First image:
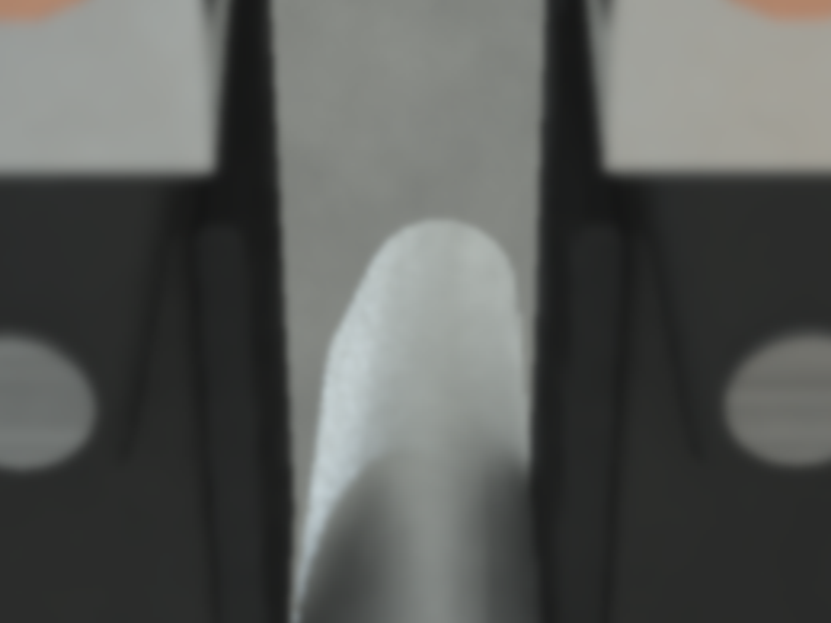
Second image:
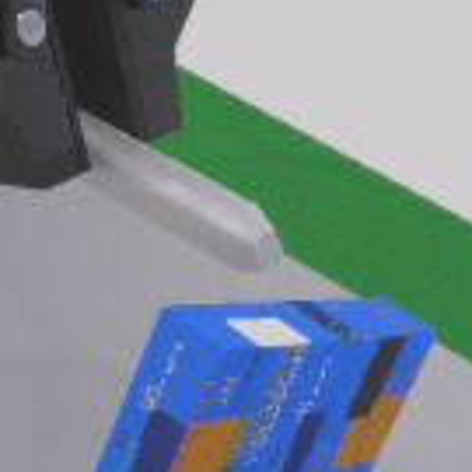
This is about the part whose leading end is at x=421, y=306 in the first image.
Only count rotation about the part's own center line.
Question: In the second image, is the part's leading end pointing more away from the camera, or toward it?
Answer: toward

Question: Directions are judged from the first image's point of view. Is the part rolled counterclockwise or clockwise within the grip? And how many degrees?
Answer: clockwise, 27 degrees
